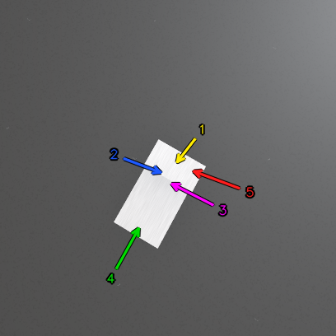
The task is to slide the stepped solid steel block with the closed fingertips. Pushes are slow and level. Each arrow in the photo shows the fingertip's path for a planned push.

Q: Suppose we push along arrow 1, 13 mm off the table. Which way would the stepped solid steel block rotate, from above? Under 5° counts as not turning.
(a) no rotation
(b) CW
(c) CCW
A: a
